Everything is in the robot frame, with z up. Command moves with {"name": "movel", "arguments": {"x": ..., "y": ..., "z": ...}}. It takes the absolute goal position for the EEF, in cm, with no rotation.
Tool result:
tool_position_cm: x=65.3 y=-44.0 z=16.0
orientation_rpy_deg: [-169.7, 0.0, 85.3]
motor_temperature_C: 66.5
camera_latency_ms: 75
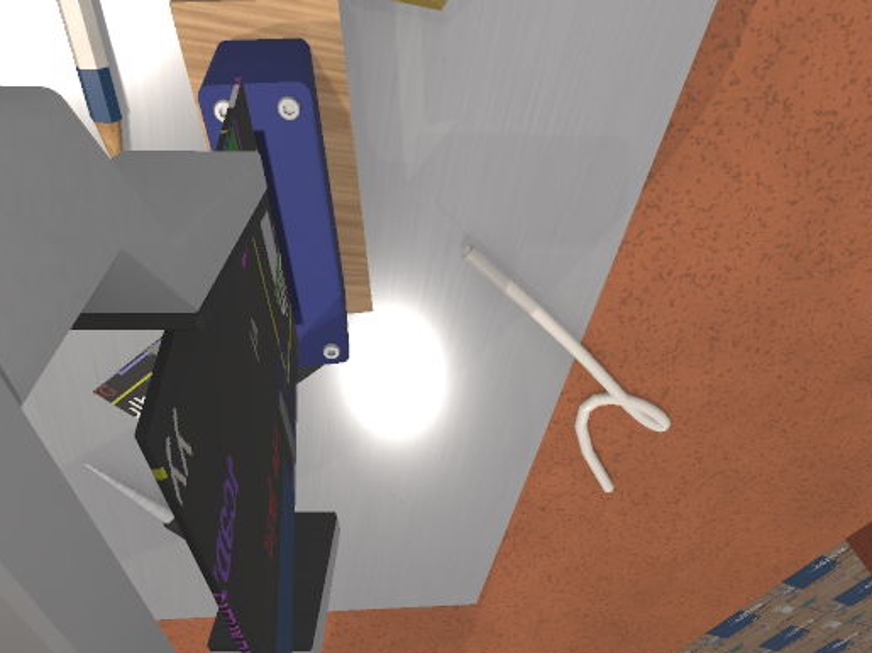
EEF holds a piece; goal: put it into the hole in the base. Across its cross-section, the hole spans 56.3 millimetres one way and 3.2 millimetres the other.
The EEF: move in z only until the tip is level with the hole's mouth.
{"name": "movel", "arguments": {"x": 65.3, "y": -44.0, "z": 11.6}}
